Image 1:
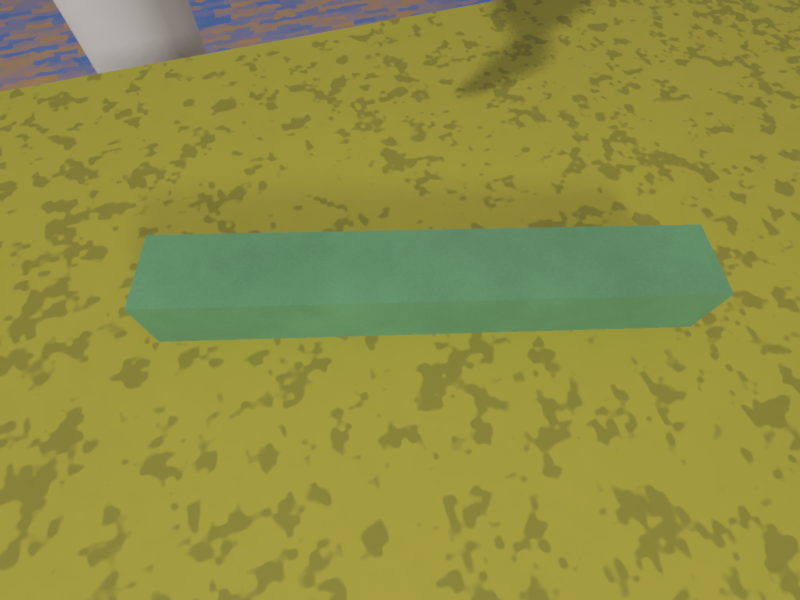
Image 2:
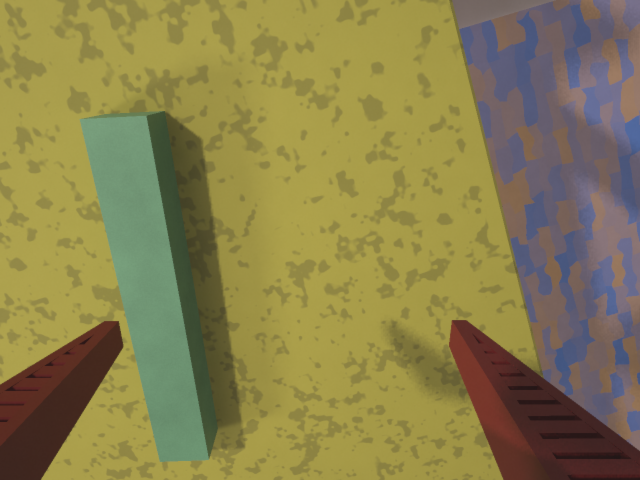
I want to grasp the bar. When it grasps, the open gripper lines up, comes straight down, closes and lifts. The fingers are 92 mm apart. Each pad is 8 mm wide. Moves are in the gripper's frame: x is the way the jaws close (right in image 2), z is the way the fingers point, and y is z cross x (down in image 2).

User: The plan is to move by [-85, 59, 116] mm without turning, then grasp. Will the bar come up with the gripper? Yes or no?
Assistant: Yes

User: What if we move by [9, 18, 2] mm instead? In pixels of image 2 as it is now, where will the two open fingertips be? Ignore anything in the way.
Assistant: [163, 380] and [471, 379]

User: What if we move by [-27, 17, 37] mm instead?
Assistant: [98, 318] and [345, 317]
